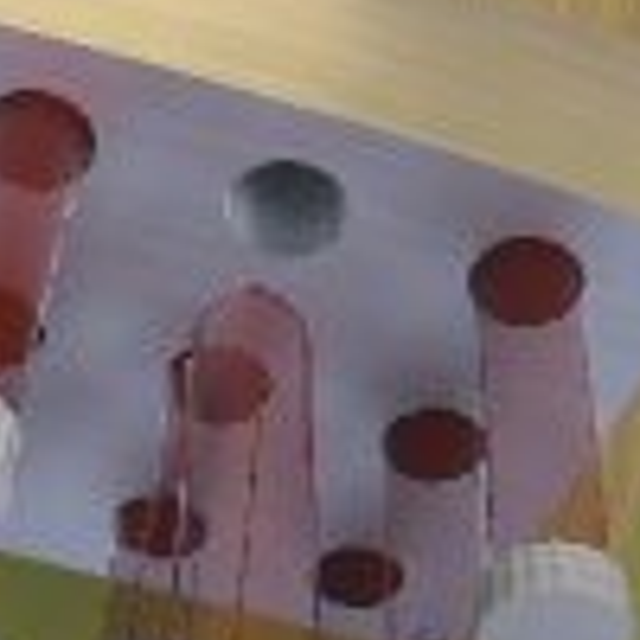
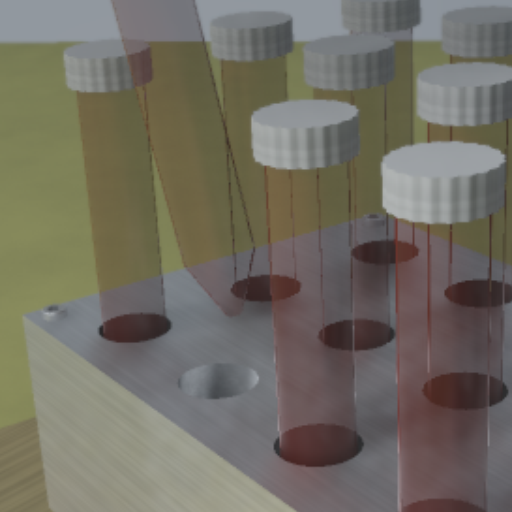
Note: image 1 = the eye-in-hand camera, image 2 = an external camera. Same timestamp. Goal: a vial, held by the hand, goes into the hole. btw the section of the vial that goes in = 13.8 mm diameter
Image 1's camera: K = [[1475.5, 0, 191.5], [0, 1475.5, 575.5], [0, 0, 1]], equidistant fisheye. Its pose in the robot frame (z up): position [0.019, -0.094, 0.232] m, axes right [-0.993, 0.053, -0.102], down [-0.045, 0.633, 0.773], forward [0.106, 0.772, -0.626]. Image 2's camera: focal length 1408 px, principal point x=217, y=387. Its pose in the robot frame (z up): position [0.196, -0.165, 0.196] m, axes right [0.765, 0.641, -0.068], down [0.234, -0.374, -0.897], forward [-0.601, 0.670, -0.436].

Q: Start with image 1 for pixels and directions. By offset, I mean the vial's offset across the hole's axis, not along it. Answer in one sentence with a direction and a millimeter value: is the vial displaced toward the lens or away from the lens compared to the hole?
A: It is displaced 2 mm away from the lens.

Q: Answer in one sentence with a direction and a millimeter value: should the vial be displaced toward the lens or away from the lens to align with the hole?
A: It should be displaced 2 mm toward the lens.

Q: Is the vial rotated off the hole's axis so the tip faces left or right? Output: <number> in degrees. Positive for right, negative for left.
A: -3

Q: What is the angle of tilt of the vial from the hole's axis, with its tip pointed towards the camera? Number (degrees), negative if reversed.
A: -10

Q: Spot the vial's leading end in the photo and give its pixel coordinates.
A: x=251, y=291

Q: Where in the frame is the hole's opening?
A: x=287, y=210

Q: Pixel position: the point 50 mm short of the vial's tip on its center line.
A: x=246, y=548

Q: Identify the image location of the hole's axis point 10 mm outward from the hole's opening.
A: x=283, y=257

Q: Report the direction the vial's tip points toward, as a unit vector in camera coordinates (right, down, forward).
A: [0.04, -0.65, 0.76]

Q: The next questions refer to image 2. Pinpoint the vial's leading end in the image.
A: x=233, y=312

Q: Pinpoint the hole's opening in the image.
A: x=218, y=380

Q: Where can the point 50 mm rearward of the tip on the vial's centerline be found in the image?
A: x=169, y=64

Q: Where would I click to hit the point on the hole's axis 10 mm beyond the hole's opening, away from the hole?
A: x=214, y=334

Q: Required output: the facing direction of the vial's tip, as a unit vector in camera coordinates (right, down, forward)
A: [0.23, 0.83, 0.50]

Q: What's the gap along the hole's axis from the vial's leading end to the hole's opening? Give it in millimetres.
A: 15 mm

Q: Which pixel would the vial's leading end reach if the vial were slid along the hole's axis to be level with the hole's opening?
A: x=238, y=381

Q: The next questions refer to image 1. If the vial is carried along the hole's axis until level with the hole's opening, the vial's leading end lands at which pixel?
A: x=259, y=221
